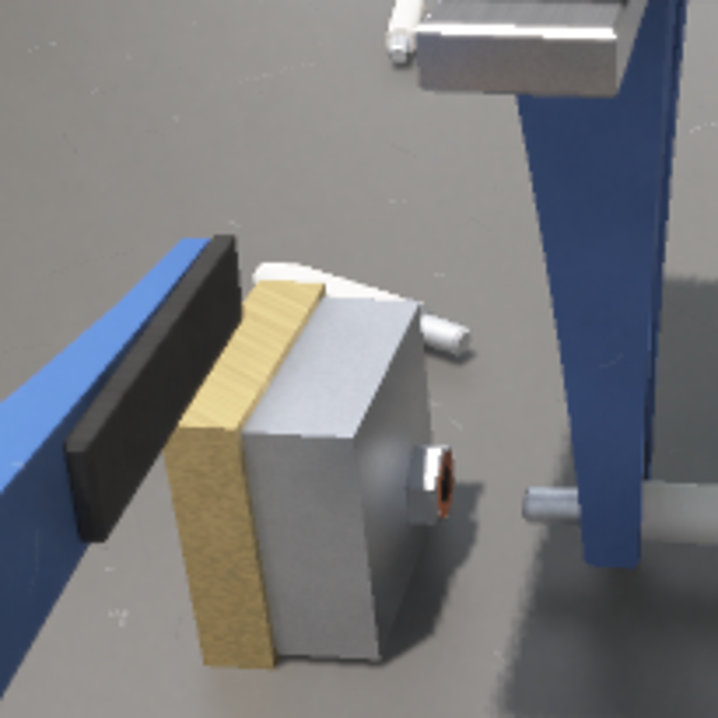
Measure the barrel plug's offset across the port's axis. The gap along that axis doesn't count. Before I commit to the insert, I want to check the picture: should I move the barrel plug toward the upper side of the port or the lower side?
Move it toward the upper side in the picture.
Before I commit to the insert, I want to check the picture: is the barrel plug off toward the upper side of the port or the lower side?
It's off toward the lower side in the picture.
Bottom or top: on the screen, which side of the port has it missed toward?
bottom
